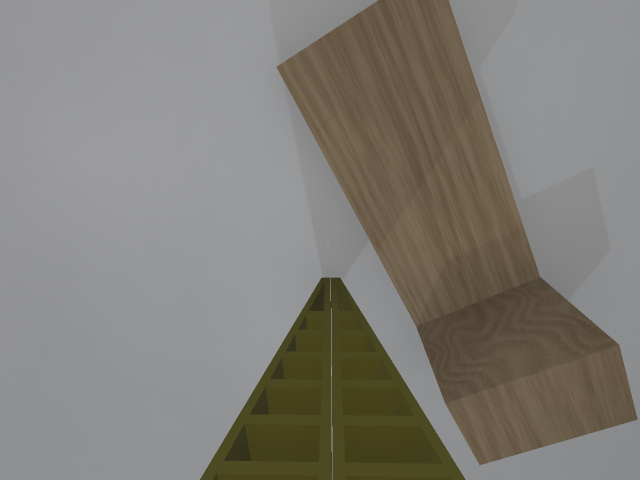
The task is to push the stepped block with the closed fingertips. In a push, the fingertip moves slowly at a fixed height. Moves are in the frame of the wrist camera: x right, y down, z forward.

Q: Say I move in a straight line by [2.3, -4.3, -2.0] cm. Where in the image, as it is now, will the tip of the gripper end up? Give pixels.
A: [393, 186]

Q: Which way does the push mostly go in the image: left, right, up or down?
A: up

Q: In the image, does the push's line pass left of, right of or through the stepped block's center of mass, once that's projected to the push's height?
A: Left of it

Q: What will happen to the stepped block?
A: It slides, and turns clockwise by about 15° (seen from above).

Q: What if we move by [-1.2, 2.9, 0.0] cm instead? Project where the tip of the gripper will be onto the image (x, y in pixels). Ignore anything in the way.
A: [303, 355]
